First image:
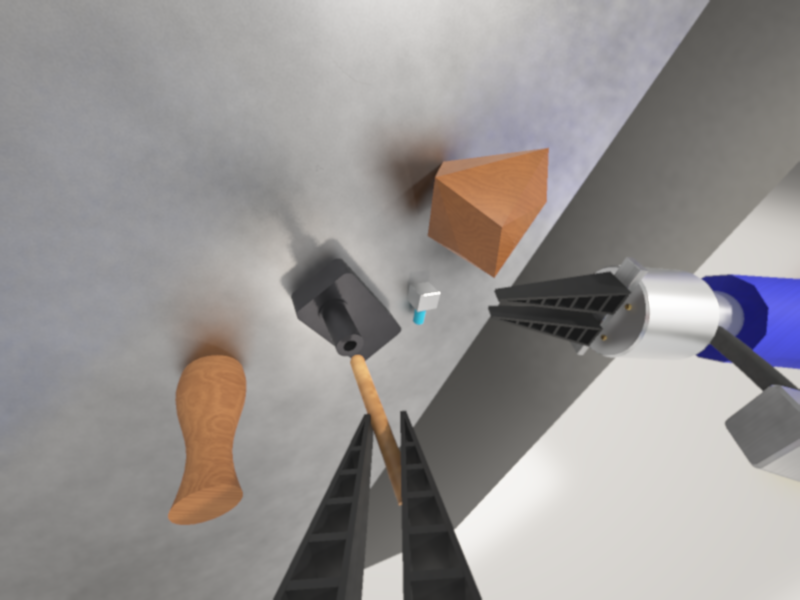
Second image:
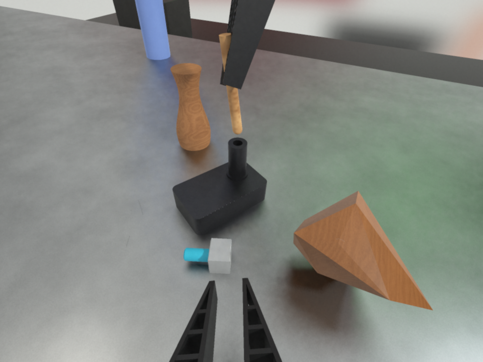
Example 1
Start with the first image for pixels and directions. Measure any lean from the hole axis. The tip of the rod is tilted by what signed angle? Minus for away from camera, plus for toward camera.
+6.5°

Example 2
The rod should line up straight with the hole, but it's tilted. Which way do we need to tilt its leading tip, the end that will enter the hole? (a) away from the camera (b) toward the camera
a

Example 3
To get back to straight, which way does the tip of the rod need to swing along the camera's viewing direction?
Away from the camera

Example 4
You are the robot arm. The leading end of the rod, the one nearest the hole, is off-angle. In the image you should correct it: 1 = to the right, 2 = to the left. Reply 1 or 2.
2
